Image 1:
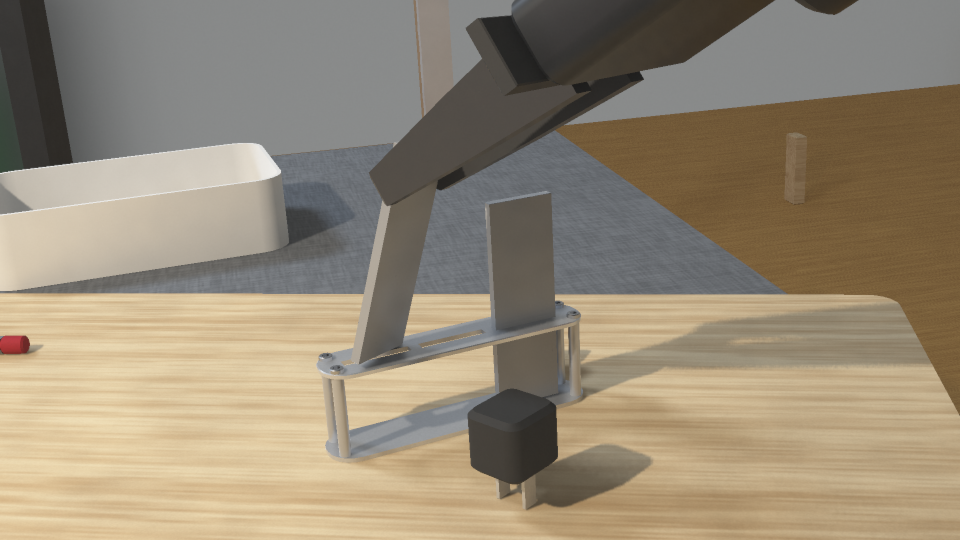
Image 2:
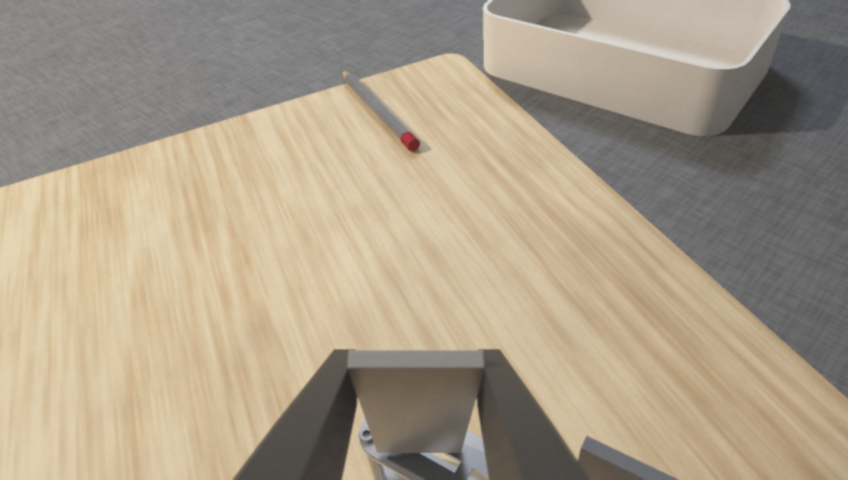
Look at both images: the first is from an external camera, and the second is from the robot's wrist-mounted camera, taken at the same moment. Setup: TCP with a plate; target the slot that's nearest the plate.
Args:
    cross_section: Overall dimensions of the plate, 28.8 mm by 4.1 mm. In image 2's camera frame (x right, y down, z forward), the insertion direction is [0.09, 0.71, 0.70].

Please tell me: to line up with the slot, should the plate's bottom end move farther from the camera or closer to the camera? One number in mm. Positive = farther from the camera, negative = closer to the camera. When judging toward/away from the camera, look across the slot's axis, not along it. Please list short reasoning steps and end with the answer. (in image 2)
Image 2: lower end at (419, 446), slot at (421, 446)
Image 1: lower end at (377, 352), slot at (376, 355)
Let g be the gap along the axis, d the offset away from image 2's camera, and s the offset to the right in image 2
s ≈ -0.8 mm
In image 2 it looks 0.1 mm out along the axis: 0.45 g + 0.89 d = 0.1
In image 1 it looks 1.3 mm out along the axis: 0.92 g + 0.19 d + 0.35 s = 1.3
Solving: g = 1.9 mm, d = -0.8 mm
=> +0.8
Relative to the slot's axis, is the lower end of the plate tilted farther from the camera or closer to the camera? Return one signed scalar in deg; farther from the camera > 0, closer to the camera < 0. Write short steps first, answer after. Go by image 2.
If it were straight, the plate would be seen about 27° from end-on
It's seen about 11° from end-on
Its top leans 27 - 11 = 16° closer to the camera, so its lower end points farther from the camera
=> +16
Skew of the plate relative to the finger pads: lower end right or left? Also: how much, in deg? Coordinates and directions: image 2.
0 deg
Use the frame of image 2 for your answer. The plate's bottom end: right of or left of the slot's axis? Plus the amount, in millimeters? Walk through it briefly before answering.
Lower end at (419, 446), slot at (421, 446)
Gap along the axis ≈ 1.9 mm
Pushed straight in, it lands at (419, 449)
Its miss has a component of 2.3 px left
Scale that way ≈ 2.88 px/mm
Offset = 2.3 / 2.88 = 0.8 mm
=> Left, 0.8 mm
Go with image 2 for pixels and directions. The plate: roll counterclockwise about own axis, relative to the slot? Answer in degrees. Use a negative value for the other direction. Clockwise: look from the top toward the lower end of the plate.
+31
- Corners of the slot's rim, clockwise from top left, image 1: (340, 361), (407, 346), (411, 349), (344, 365)
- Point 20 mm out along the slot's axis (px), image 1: (372, 310)
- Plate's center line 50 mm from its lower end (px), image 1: (400, 241)
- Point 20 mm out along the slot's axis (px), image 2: (416, 417)
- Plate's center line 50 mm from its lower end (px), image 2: (417, 410)
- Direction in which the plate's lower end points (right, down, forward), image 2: [0.00, 0.50, 0.87]
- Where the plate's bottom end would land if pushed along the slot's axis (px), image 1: (377, 356)
